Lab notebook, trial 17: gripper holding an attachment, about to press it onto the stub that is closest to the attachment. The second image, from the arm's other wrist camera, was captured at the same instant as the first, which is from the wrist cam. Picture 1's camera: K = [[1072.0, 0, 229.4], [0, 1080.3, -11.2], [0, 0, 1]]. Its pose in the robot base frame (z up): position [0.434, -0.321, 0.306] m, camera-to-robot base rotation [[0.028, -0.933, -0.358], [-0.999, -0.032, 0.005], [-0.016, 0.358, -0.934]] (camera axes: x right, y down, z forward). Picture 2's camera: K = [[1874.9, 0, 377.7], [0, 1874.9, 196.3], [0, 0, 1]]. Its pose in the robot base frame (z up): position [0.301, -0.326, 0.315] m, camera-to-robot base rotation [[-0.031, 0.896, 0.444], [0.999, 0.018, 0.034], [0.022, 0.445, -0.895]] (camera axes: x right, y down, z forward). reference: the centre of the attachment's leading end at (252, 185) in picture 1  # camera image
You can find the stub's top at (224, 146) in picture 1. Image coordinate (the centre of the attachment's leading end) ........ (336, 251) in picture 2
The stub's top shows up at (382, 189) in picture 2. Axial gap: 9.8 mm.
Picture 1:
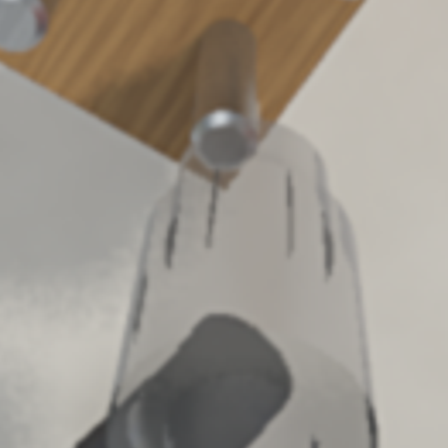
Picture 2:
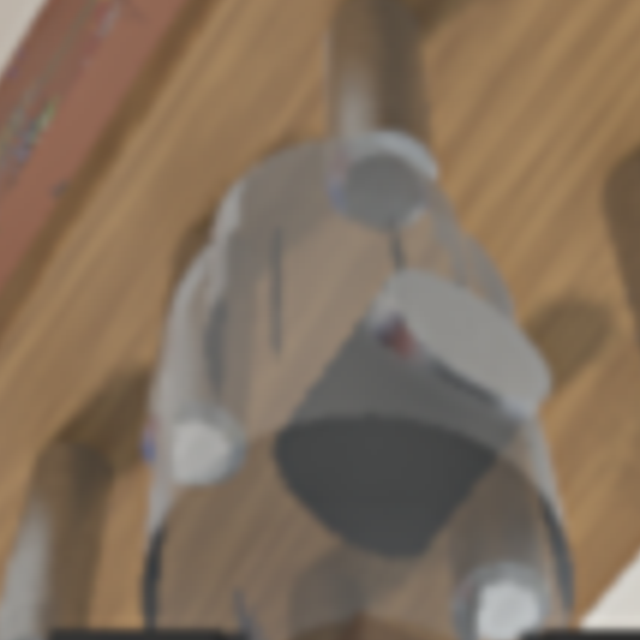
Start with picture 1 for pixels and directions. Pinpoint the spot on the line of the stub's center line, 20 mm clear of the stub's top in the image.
(220, 234)
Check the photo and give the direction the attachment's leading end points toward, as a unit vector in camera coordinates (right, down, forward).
[0.04, -0.37, 0.93]
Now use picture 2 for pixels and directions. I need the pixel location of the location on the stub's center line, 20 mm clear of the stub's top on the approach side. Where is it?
(389, 317)
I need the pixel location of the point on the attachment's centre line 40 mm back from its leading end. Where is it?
(358, 590)
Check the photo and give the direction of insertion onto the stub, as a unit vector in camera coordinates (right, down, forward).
[-0.02, -0.44, 0.90]
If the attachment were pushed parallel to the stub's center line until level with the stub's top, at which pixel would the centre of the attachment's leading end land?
(336, 192)
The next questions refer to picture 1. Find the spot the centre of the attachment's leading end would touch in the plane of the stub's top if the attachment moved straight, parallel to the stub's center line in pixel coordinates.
(252, 145)
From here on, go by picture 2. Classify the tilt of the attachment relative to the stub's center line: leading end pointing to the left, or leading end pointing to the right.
Left
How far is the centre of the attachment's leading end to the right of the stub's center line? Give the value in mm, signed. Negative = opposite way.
-4
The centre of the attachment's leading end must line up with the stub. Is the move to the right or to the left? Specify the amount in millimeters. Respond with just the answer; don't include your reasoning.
Right, 4 mm
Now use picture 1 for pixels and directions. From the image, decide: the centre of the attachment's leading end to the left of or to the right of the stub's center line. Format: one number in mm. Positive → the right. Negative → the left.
4
